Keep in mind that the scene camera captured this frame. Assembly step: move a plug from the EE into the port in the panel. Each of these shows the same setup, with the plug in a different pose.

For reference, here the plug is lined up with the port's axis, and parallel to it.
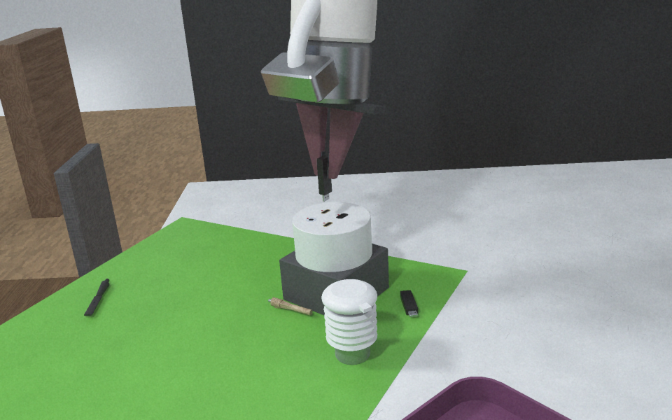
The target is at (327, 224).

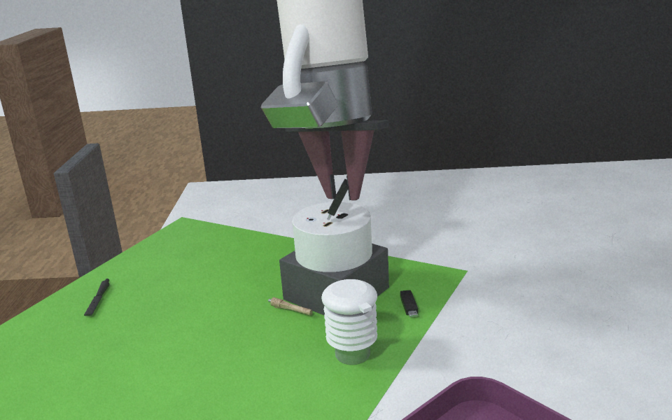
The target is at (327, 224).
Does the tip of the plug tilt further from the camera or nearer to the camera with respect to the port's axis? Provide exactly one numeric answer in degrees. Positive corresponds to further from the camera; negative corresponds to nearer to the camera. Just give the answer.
9
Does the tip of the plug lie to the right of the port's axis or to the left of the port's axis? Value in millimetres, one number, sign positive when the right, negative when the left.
1.2
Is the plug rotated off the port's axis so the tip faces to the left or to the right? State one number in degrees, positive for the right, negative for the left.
-27
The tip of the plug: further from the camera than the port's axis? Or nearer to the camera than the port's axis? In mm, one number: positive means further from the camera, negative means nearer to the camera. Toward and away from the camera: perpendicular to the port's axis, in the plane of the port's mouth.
1.0
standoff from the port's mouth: 5.9 mm

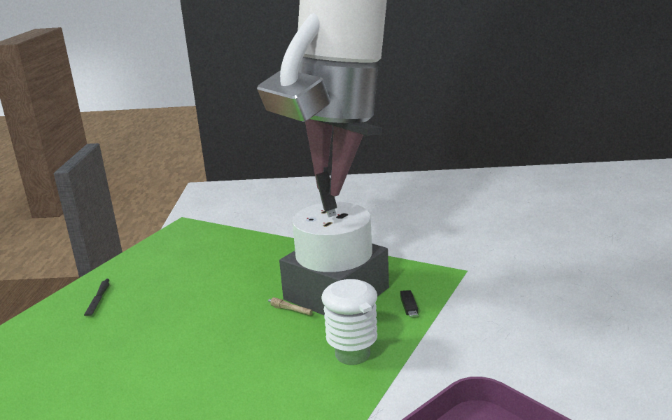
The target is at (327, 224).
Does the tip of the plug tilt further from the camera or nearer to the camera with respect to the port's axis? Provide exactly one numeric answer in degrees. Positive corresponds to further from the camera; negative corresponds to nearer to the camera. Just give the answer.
-7
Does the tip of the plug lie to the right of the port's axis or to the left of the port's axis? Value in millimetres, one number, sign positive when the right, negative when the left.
4.6
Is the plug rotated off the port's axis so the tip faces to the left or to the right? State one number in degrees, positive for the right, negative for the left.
9
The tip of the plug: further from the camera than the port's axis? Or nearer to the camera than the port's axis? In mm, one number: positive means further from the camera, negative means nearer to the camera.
-6.2
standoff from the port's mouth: 10.8 mm

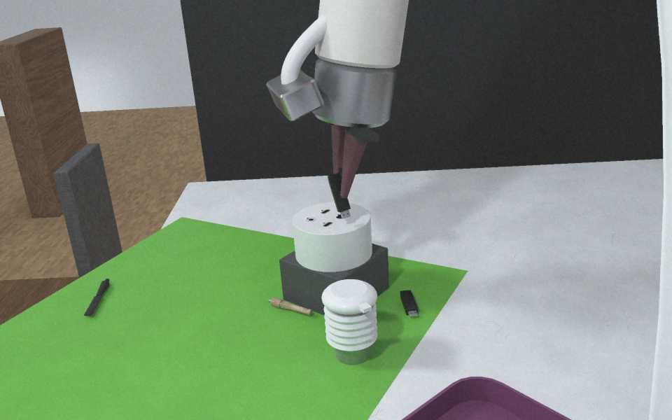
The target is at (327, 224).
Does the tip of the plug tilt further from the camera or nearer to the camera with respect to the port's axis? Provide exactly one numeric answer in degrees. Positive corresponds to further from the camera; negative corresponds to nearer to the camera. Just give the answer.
-14
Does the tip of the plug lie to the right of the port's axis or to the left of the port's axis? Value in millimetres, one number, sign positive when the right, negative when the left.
17.5
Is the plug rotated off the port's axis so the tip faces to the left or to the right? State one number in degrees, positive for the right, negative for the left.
13
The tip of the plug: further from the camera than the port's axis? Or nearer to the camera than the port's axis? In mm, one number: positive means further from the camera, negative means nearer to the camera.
-8.3
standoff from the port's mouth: 9.3 mm

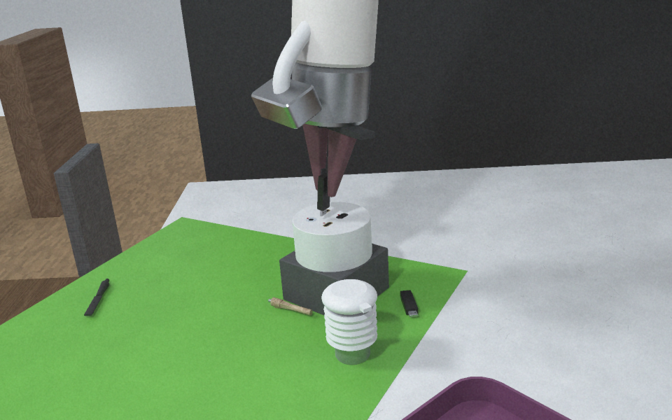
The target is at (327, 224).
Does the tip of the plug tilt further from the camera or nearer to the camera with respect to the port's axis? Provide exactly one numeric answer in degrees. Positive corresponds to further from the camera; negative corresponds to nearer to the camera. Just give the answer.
5
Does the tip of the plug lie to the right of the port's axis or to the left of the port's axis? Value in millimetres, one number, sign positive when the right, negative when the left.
-3.7
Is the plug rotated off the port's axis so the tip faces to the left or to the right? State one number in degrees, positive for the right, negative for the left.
-5
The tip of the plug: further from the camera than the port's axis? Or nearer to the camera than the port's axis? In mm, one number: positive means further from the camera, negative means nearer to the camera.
11.1
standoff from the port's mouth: 5.2 mm

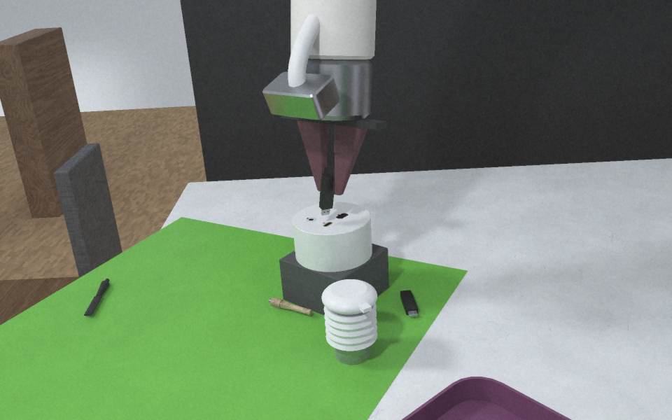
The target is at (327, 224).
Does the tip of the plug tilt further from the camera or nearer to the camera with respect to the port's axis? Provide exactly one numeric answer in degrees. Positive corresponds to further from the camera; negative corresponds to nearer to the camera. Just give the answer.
4
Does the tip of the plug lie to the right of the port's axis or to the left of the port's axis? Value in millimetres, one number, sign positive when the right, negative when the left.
-1.6
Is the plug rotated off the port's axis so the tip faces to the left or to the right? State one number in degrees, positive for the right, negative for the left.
-8
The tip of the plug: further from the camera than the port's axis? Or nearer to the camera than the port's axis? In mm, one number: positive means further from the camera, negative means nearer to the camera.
1.2
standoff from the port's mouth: 9.7 mm

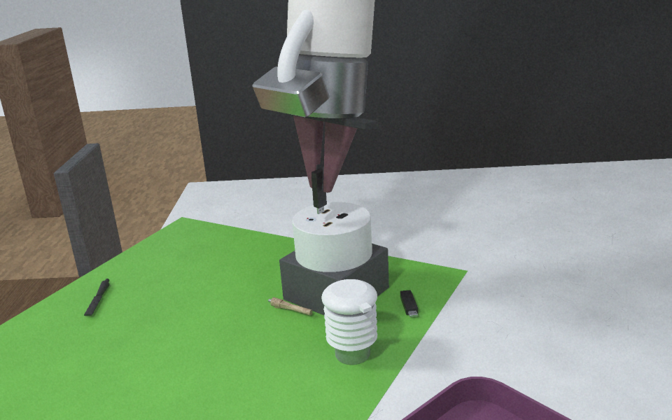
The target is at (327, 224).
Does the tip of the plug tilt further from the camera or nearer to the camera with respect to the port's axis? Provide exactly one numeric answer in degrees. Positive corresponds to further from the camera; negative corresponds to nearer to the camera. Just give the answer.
2
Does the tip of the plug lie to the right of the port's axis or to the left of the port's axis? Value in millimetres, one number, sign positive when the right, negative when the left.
-5.7
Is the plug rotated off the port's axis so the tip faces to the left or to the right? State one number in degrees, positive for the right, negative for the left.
0
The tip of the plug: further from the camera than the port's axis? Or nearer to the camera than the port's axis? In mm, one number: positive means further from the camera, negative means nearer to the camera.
-2.2
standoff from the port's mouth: 13.4 mm

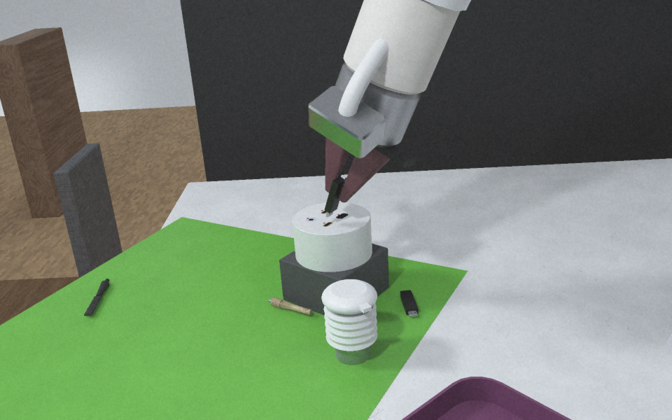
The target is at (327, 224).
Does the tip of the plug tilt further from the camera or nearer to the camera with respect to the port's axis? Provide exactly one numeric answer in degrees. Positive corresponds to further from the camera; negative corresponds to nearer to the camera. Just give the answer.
16
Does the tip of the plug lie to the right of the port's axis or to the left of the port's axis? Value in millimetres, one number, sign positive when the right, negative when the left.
1.7
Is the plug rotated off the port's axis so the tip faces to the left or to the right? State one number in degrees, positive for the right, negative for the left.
-16
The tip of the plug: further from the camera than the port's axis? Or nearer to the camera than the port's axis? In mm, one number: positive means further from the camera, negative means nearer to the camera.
-1.6
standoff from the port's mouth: 9.7 mm
